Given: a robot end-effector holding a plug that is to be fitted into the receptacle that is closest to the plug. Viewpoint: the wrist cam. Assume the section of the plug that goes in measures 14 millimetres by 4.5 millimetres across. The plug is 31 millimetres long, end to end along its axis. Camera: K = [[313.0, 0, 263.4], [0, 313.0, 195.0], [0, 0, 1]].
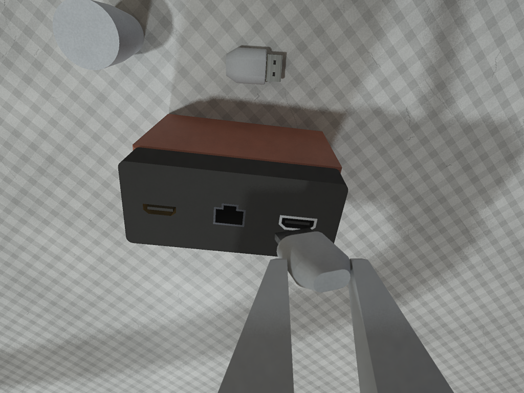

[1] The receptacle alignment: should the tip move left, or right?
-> Right
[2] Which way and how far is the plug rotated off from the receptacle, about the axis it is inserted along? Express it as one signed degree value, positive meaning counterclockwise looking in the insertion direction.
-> +6°
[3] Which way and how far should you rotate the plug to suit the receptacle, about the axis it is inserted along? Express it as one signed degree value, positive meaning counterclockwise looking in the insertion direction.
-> -6°
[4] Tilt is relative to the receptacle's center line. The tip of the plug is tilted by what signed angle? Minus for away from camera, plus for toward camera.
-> -7°
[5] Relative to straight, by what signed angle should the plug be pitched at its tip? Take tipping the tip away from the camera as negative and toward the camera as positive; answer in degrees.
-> +7°
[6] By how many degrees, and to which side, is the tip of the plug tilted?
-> 18° to the left
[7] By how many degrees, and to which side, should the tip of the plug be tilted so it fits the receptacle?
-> 18° to the right
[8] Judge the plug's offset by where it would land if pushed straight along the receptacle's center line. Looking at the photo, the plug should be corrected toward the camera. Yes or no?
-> No
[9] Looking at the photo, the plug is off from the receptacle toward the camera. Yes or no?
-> Yes
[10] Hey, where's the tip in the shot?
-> (292, 235)
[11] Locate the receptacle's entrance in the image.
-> (297, 223)
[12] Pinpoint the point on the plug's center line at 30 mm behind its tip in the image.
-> (330, 278)
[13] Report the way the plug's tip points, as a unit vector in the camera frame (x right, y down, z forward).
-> [-0.28, -0.30, 0.91]
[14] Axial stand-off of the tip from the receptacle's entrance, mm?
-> 22 mm
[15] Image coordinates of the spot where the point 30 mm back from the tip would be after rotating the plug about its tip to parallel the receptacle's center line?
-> (299, 295)
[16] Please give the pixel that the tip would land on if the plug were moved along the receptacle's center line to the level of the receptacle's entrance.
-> (288, 206)
